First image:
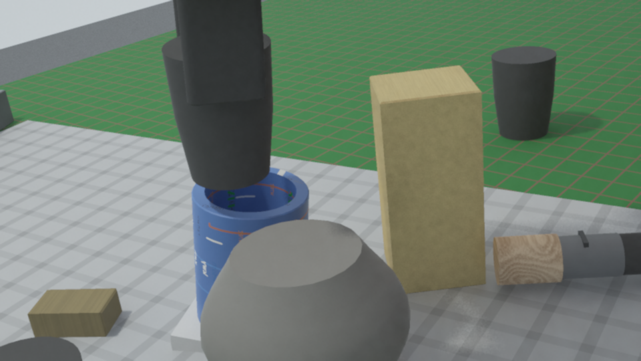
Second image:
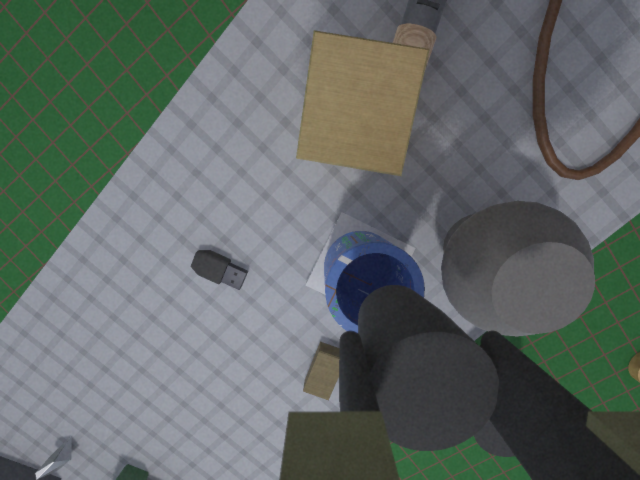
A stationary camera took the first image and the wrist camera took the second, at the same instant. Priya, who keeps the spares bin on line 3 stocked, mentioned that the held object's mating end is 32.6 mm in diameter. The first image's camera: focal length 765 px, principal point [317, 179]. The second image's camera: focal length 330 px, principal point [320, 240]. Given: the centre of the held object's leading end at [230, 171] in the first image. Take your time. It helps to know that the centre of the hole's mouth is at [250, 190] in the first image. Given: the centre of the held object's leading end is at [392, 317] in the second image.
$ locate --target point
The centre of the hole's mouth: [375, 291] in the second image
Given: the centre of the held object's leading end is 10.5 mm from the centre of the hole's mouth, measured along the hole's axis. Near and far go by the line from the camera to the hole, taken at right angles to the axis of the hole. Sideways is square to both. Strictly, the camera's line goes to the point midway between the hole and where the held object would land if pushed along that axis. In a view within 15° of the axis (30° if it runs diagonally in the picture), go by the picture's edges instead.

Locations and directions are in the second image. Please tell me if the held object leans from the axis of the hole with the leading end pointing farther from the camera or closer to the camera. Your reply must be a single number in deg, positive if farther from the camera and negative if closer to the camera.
-4
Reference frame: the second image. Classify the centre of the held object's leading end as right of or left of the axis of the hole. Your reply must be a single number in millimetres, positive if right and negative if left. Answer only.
0.5
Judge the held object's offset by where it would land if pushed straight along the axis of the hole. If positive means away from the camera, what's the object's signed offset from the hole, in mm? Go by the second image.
+9.2 mm
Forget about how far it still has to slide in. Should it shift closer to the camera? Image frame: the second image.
Yes
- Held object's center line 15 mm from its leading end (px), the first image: [226, 131]
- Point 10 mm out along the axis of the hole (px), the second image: [379, 298]
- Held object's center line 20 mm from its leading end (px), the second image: [406, 343]
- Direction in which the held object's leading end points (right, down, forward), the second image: [0.00, -0.20, 0.98]
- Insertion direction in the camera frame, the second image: [0.00, -0.12, 0.99]
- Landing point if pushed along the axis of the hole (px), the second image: [387, 308]
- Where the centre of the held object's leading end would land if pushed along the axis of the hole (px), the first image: [231, 198]
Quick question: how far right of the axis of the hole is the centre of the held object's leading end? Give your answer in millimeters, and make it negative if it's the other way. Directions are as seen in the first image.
-6.8
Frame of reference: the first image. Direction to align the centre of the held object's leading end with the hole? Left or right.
Right
